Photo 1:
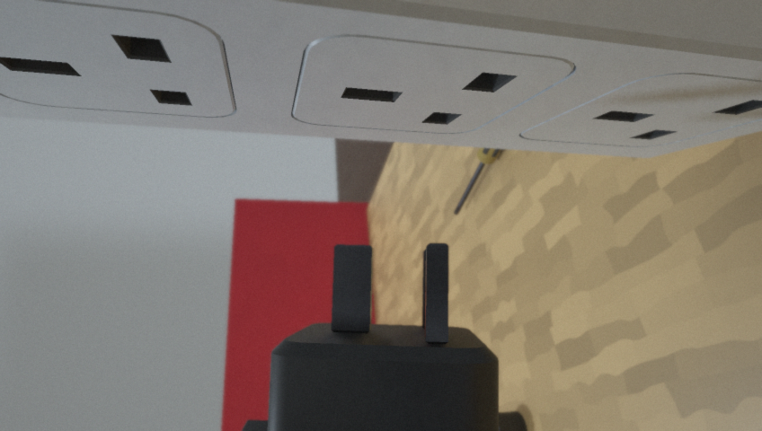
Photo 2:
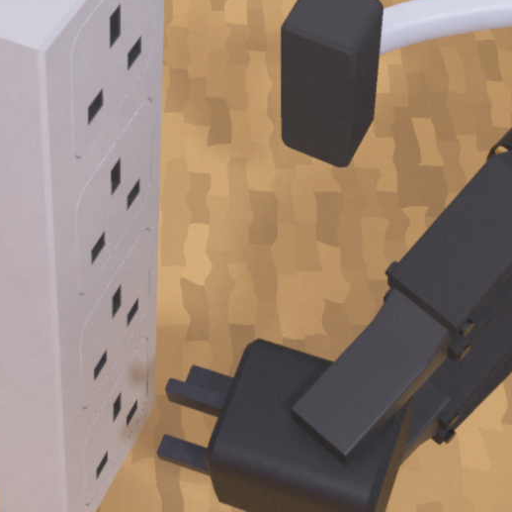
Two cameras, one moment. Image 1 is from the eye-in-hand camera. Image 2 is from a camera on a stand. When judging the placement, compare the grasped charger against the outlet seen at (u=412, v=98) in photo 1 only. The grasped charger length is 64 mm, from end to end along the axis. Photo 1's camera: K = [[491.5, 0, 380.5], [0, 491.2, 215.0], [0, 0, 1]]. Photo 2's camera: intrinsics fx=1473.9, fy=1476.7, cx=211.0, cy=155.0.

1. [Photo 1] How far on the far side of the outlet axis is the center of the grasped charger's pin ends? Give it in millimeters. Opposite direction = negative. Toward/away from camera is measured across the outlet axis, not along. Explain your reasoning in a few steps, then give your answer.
Photo 1: tip at (389, 245), outlet at (412, 98)
Photo 2: tip at (171, 398), outlet at (116, 318)
Let g be the gap along the axis, d the offset away from photo 1's camera, and s the offset to the right in photo 1
s ≈ -4.2 mm
In photo 1 it looks 30.4 mm out along the axis: 0.95 g + 0.3 d + 0.01 s = 30.4
In photo 2 it looks 15.7 mm across the axis (down is positive): 0.94 d + 0.35 s = 15.7
Solving: g = 26.3 mm, d = 18.3 mm
Final answer: 18.3

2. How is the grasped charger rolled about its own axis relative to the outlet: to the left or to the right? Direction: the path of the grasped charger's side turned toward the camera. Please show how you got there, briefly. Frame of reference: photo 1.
Across its tip, its midline runs from (335, 244) to (443, 246)
Matched to the outlet, that would run from (335, 243) to (440, 247)
So it's rolled about 17° to the left
Final answer: Left

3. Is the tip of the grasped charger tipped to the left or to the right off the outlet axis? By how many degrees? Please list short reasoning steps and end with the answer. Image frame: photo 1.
Tip at (389, 245)
30 mm back along its center line: (385, 391)
If it were straight, that would be at (388, 390)
The difference has a component of 1.9 px to the left
At about 4.84 px/mm, that's 1.9 / 4.84 = 0.4 mm
Its tail end leans asin(0.4 / 30) = 1° that way, so its tip points to the right
Final answer: Right, 1°

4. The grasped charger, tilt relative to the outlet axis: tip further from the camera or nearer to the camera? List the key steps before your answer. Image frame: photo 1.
Tip at (389, 245)
30 mm back along its center line: (385, 391)
If it were straight, that would be at (388, 390)
The difference has a component of 1.6 px nearer to the camera
At about 1.37 px/mm, that's 1.6 / 1.37 = 1.2 mm
Its tail end leans asin(1.2 / 30) = 2° that way, so its tip points further from the camera
Final answer: Further

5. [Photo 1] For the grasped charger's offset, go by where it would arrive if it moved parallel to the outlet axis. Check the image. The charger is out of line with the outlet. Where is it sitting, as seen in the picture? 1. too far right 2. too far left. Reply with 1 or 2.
2
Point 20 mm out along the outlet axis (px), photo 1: (411, 210)
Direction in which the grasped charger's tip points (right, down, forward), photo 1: [0.02, -0.99, 0.11]
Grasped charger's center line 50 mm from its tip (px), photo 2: (341, 455)
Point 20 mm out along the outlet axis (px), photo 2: (179, 341)
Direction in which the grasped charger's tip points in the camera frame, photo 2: [-0.93, -0.27, 0.25]
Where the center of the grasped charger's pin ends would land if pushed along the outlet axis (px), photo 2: (87, 366)
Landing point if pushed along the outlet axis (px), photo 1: (390, 125)

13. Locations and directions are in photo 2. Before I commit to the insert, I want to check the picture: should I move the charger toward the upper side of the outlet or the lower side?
Move it toward the upper side in the picture.

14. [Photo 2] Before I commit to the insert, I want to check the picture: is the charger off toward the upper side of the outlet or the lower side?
It's off toward the lower side in the picture.
